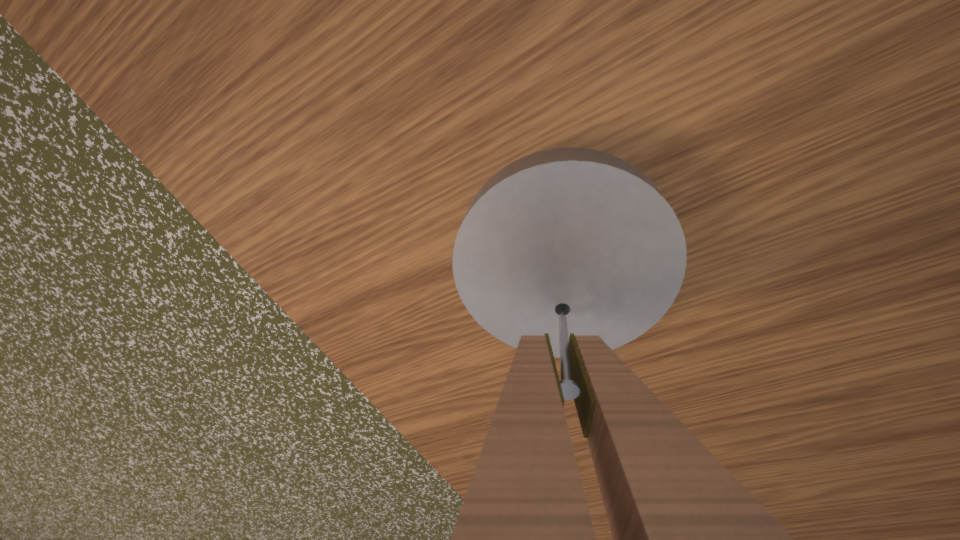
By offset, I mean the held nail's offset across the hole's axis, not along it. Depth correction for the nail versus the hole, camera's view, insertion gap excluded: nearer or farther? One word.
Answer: nearer
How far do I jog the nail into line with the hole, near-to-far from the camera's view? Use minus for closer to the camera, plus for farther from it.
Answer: -0.6 mm
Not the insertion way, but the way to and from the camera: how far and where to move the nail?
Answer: 0.6 mm closer to the camera
